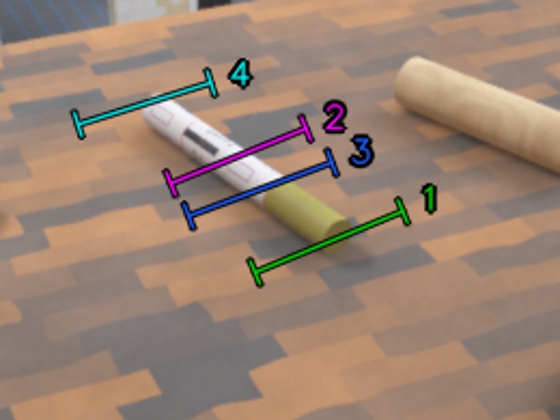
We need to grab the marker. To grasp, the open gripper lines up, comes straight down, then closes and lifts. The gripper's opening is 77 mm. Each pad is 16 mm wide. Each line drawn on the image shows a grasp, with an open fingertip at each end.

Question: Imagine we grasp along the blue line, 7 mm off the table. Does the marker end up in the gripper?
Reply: Yes
